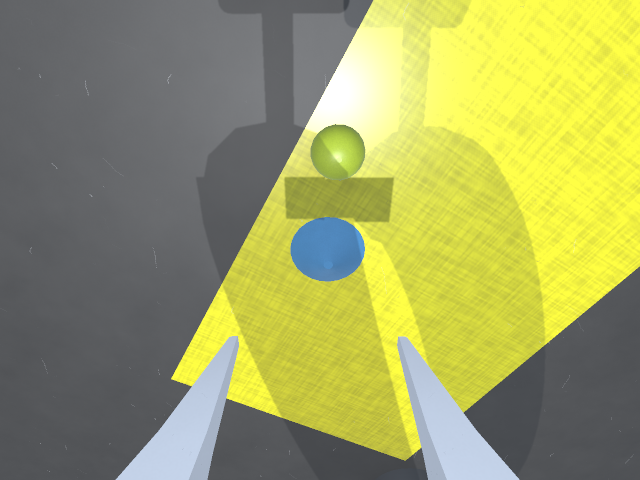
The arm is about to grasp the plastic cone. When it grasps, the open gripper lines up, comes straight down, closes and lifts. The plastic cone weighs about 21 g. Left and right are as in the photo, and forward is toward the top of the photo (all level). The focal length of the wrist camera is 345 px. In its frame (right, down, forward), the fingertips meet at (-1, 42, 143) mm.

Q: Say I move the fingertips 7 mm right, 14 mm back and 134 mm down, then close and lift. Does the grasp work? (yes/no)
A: no
